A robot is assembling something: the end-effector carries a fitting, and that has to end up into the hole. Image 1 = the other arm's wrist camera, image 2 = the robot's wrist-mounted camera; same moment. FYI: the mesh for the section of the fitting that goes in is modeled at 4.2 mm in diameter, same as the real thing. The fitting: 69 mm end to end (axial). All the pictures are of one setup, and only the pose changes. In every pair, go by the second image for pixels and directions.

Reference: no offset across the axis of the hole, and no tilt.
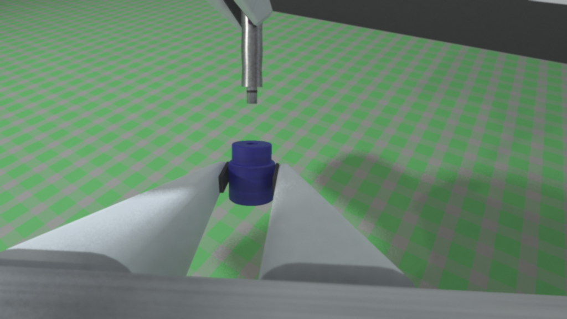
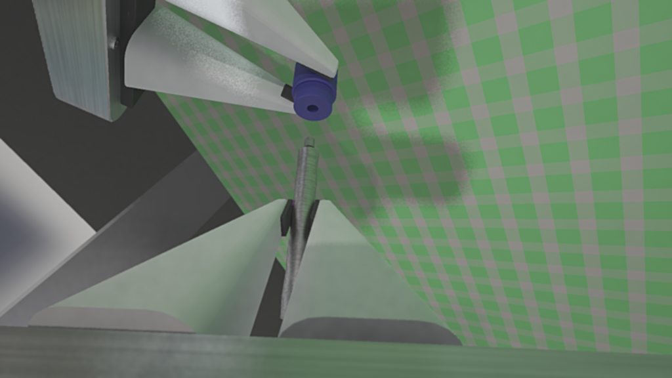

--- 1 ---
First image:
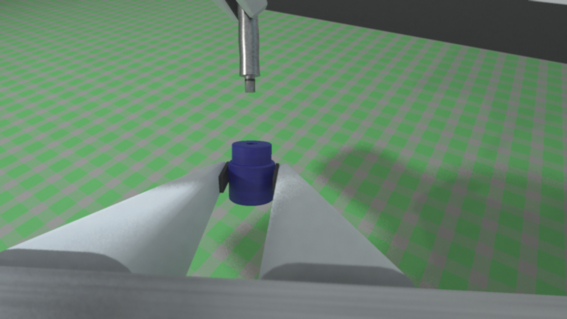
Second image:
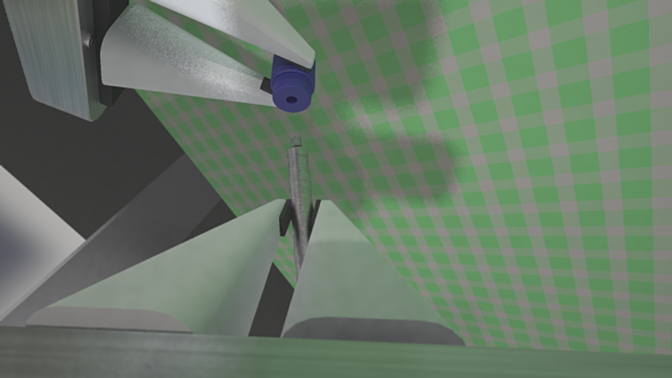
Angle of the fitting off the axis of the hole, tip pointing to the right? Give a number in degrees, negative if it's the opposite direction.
-7
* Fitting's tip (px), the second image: (296, 139)
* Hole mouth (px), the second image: (291, 100)
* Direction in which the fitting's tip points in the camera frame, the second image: [-0.12, -0.87, 0.47]

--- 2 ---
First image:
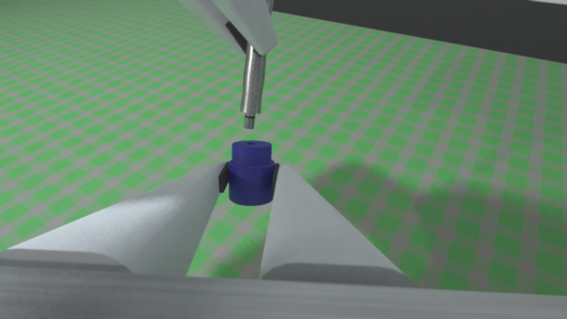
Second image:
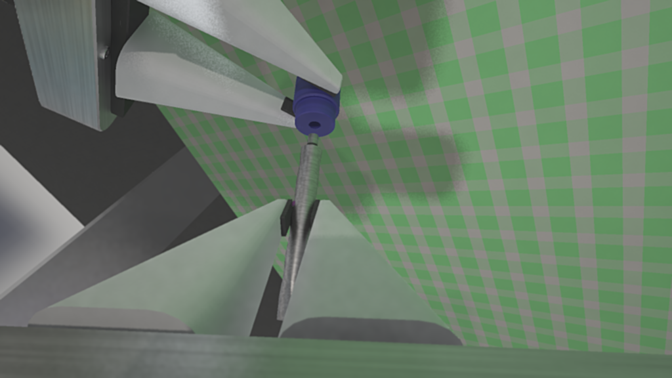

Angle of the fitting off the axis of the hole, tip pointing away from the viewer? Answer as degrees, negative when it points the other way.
-6

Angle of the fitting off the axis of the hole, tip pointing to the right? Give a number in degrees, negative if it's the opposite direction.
2
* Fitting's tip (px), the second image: (313, 135)
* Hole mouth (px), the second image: (314, 125)
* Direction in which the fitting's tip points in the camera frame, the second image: [0.09, -0.92, 0.39]

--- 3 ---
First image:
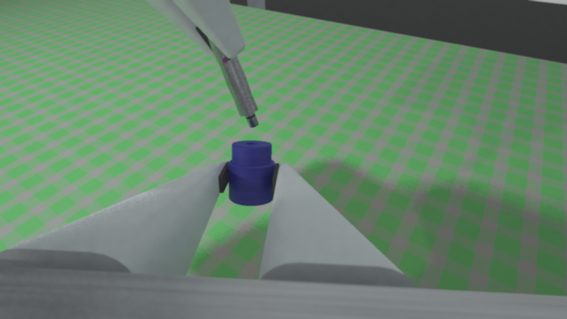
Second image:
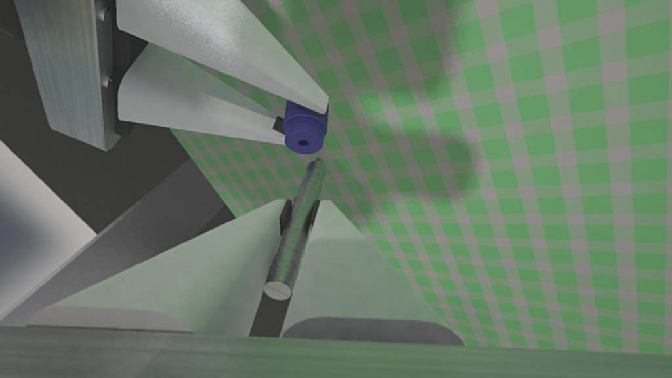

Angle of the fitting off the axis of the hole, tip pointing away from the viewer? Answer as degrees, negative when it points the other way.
24

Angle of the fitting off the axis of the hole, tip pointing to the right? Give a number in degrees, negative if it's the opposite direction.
8
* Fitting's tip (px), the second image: (319, 161)
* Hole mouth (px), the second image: (303, 143)
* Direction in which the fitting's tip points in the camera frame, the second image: [0.14, -0.59, 0.80]

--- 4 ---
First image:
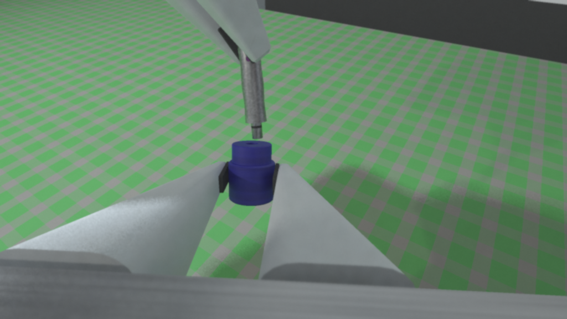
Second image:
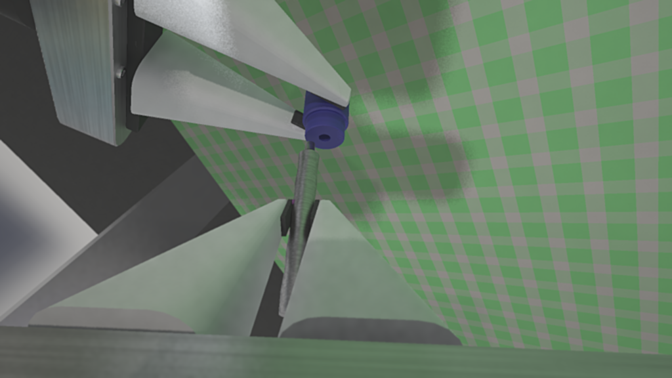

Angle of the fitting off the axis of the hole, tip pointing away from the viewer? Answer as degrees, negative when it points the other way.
6

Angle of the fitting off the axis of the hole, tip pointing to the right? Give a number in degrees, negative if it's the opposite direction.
1
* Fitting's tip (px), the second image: (310, 144)
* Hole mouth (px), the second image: (324, 138)
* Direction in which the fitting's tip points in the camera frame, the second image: [0.05, -0.82, 0.57]
